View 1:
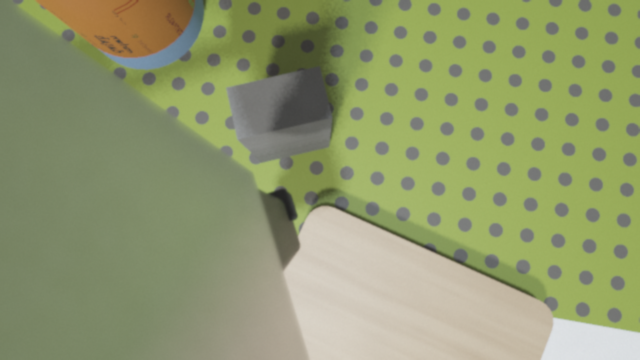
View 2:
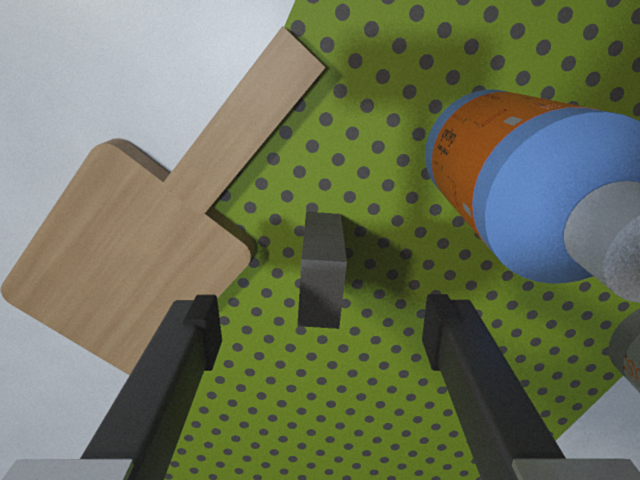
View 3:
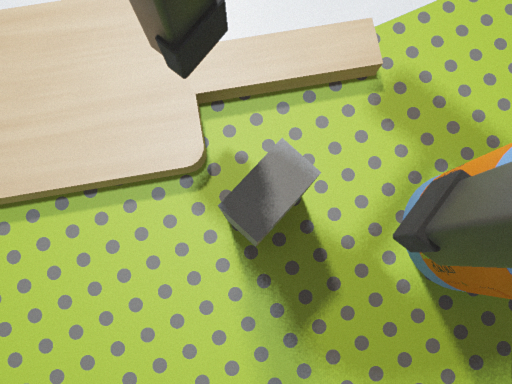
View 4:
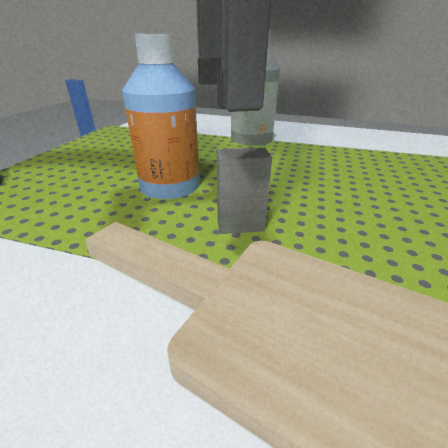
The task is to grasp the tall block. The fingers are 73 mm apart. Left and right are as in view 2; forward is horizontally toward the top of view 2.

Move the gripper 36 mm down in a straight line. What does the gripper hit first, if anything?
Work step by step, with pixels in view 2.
Path of the gripper's tip: (321, 318) to (321, 271)
Height above the table: 99 mm to 64 mm
Nothing is in the way.
Answer: Nothing
